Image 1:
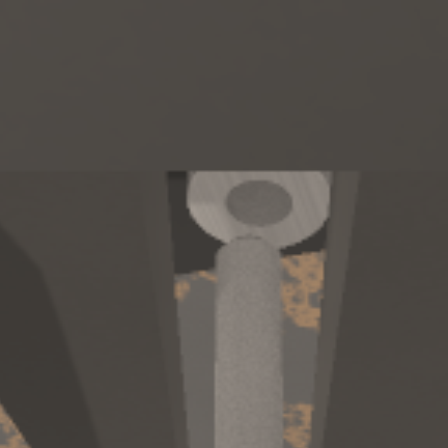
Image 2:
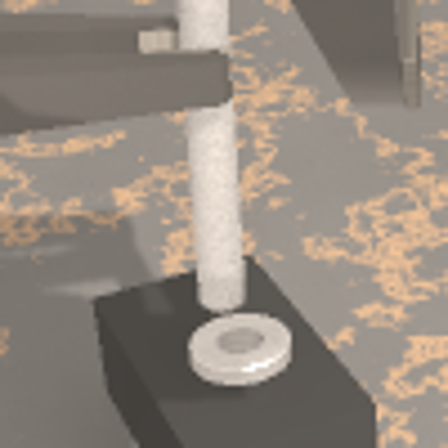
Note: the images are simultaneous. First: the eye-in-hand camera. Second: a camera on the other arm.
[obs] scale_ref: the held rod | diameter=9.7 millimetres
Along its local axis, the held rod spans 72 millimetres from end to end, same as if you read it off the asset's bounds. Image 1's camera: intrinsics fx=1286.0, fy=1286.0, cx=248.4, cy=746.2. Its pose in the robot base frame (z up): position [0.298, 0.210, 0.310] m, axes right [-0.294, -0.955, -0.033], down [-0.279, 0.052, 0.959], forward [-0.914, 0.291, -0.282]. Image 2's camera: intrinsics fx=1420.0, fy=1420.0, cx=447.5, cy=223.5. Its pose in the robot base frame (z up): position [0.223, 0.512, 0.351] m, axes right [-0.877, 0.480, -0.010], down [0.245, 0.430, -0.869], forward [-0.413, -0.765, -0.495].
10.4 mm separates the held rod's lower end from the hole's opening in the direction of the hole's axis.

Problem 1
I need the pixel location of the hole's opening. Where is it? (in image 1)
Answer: (259, 203)
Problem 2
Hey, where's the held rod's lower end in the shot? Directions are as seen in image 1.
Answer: (248, 248)
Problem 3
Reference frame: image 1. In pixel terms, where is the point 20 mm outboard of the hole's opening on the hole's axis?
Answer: (255, 316)
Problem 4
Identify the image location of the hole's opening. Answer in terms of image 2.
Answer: (240, 340)
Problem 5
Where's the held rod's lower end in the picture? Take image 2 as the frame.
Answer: (222, 305)
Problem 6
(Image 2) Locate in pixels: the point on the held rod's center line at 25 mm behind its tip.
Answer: (215, 201)
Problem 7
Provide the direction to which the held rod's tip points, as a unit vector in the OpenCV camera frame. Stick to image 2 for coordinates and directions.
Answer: [-0.01, 0.89, 0.46]
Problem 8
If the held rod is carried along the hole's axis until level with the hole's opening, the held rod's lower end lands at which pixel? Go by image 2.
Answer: (227, 345)
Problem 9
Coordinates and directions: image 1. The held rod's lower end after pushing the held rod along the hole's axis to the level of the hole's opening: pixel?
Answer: (251, 190)
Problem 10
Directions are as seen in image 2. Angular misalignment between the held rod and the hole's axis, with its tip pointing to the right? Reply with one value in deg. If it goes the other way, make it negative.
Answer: -2
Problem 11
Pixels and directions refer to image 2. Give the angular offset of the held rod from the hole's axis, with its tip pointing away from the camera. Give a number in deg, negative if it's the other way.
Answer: -2
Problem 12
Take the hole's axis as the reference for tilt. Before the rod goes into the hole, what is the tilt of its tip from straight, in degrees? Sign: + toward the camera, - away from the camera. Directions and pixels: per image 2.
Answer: +2°
